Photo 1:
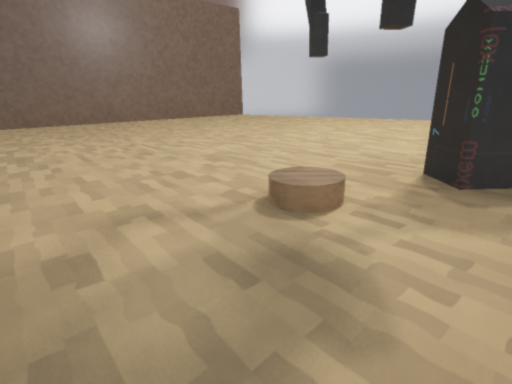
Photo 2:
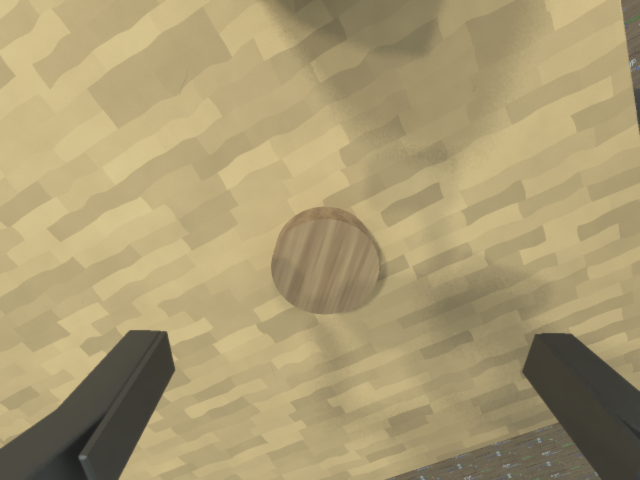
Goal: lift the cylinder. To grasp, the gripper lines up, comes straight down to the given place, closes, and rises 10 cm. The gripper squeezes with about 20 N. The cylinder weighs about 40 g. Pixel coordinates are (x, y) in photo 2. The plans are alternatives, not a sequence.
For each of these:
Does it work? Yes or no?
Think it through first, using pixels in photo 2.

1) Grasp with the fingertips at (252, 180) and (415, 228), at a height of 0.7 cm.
Way in: clear.
The fingers overlap it by 1.4 cm from their tips.
They only catch its edge, so the first finger pushes it aside.
Answer: No

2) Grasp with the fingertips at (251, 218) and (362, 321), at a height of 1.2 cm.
Way in: clear.
The fingers overlap it by 1.0 cm from their tips.
Width at the pads: 6.1 cm
Once gripped, the pads press on it about 10° from head-on.
Weight: about 40 g
Center of mass: (324, 261), 1.2 cm horizontally from the middle of where it's gripped
The pads can hold that.
Answer: Yes

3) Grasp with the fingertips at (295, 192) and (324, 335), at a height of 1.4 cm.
Way in: clear.
The fingers overlap it by 0.8 cm from their tips.
Width at the pads: 6.1 cm
Once gripped, the pads press on it head-on.
Weight: about 40 g
Center of mass: (324, 261), 0.9 cm horizontally from the middle of where it's gripped
The pads can hold that.
Answer: Yes
